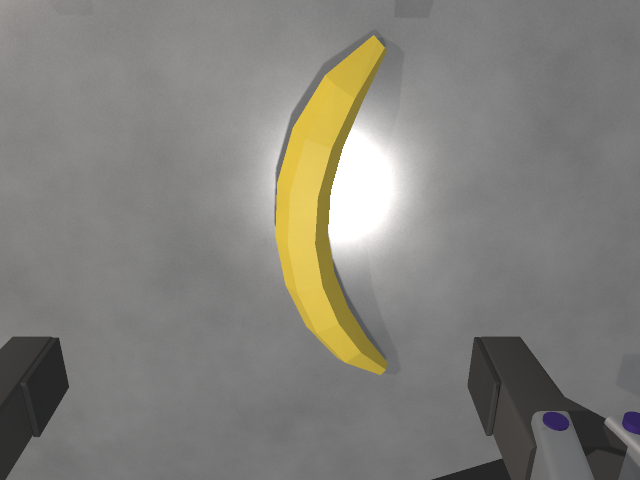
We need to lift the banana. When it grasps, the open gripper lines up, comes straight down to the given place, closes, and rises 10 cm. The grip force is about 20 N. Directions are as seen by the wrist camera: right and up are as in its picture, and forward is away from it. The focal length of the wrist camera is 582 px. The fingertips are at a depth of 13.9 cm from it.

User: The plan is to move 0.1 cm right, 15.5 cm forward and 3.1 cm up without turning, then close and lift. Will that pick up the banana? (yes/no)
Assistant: yes

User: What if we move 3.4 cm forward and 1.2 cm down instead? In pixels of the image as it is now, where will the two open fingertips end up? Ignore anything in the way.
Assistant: (115, 376) and (440, 376)

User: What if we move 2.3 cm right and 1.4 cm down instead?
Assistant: (161, 420) and (566, 419)
